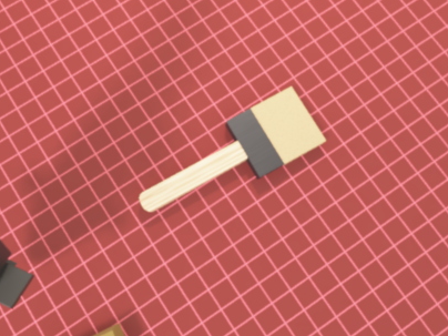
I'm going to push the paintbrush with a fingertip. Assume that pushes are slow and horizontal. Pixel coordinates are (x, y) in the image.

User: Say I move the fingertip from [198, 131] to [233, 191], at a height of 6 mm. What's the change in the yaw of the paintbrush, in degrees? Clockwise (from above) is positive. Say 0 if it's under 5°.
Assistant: -32
